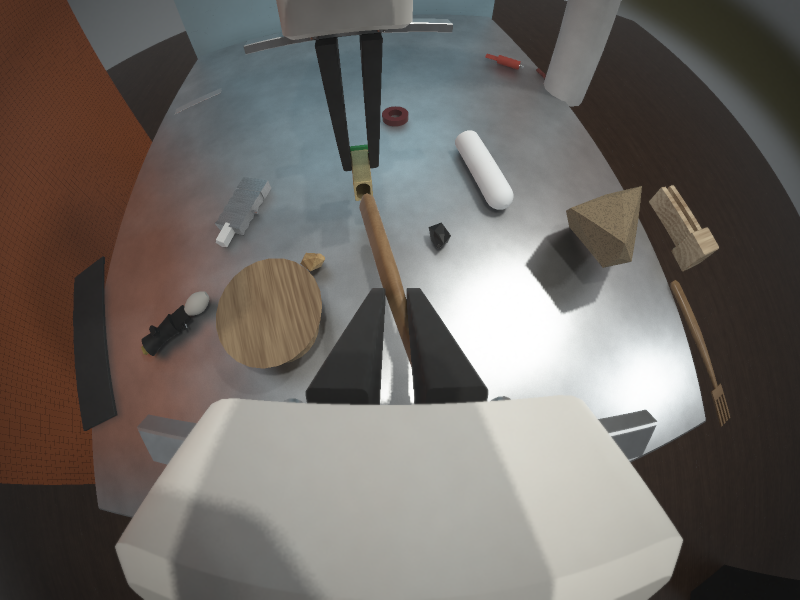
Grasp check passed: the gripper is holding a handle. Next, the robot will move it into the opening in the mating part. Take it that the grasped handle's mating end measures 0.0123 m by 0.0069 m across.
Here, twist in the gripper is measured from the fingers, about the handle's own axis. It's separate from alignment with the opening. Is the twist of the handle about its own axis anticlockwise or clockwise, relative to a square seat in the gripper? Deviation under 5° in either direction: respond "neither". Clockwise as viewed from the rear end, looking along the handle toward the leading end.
Clockwise

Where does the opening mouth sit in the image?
[363, 191]

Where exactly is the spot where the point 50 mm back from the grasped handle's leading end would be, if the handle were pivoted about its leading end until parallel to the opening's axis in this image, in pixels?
[373, 269]

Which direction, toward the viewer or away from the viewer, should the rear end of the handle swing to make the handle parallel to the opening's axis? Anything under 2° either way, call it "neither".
neither

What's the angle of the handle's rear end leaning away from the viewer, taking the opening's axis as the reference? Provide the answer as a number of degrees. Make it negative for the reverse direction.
0

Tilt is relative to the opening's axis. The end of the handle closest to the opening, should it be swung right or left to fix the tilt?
It should be swung right.

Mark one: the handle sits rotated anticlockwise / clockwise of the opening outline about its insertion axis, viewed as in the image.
clockwise

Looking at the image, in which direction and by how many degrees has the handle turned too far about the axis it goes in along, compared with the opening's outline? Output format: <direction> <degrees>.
clockwise 25

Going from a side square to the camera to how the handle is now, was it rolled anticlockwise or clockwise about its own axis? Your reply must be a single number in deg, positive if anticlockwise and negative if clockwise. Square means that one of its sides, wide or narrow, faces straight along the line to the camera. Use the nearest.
-33

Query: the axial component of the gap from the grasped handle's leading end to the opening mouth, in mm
29 mm

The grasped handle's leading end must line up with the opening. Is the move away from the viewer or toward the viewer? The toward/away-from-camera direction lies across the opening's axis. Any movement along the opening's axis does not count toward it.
Away

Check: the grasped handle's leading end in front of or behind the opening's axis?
In front

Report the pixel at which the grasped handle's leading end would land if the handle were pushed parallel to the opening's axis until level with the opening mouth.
[361, 166]

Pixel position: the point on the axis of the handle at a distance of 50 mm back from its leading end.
[386, 267]

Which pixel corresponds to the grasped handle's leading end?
[365, 198]
